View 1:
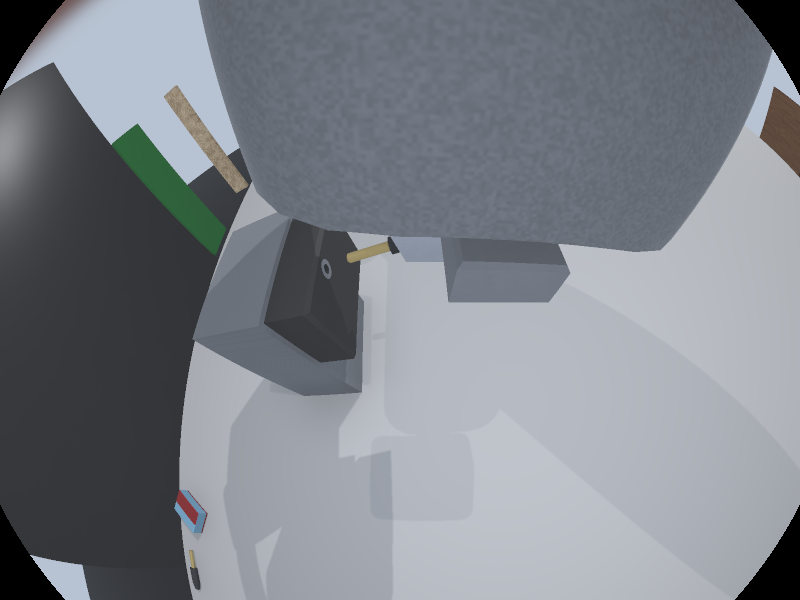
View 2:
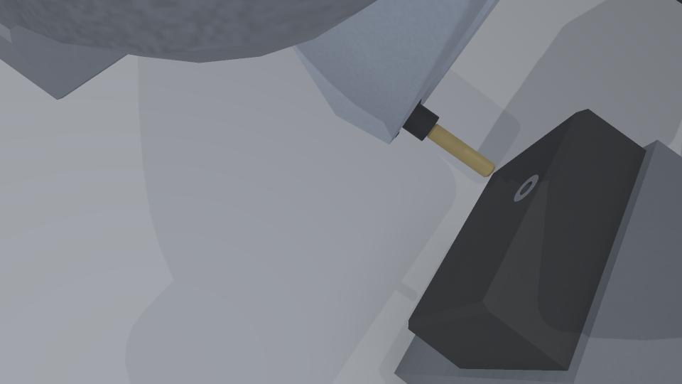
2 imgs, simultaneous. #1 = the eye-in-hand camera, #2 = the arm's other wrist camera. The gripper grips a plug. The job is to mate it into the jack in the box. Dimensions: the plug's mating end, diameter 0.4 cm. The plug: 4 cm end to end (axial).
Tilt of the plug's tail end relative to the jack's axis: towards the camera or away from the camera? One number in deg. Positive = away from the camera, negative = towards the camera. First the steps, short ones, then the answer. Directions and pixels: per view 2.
If it were straight, the plug would be seen about 78° from end-on
It's seen about 75° from end-on
Its tail end leans 78 - 75 = 3° towards the camera, so its leading end points away from the camera
=> -3

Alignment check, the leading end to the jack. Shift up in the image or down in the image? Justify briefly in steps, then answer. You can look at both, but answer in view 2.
Leading end at [491, 172], jack at [526, 188]
Gap along the axis ≈ 9.4 mm
Pushed straight in, it lands at [522, 195]
Its miss has a component of 7.6 px down in the image
Scale that way ≈ 4.28 px/mm
Offset = 7.6 / 4.28 = 1.8 mm
=> up

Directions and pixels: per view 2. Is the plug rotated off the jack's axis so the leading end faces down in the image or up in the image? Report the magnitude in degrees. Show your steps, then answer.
Leading end at [491, 172]
20 mm back along its center line: [423, 124]
If it were straight, that would be at [424, 122]
The difference has a component of 1.6 px down in the image
At about 4.24 px/mm, that's 1.6 / 4.24 = 0.4 mm
Its tail end leans asin(0.4 / 20) = 1° that way, so its leading end points up in the image
=> up, 1°

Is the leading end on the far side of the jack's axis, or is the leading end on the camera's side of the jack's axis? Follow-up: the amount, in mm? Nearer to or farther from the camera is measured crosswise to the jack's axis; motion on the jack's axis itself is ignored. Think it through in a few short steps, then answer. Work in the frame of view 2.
View 2: leading end at [491, 172], jack at [526, 188]
View 1: leading end at [347, 258], jack at [326, 268]
Let g be the gap along the axis, d the offset away from view 2's camera, and s the offset downward in view 2
s ≈ 1.8 mm
In view 2 it looks 8.5 mm out along the axis: 0.96 g + 0.28 d = 8.5
In view 1 it looks -1.8 mm across the axis (down is positive): 1.0 d - 0.1 s = -1.8
Solving: g = 9.3 mm, d = -1.6 mm
=> camera's side, 1.6 mm

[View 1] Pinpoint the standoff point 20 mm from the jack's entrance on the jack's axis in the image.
[372, 257]

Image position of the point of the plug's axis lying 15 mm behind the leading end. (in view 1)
[383, 247]

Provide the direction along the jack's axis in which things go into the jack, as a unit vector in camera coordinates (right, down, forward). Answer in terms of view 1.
[-0.96, 0.19, 0.22]

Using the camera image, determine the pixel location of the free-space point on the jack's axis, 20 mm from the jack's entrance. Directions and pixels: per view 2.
[459, 139]

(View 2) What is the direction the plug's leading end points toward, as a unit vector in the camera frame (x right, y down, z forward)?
[0.82, 0.58, 0.00]

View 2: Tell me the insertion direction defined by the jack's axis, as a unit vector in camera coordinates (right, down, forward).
[0.80, 0.60, -0.04]

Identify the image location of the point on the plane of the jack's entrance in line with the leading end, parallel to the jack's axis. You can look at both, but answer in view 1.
[327, 264]
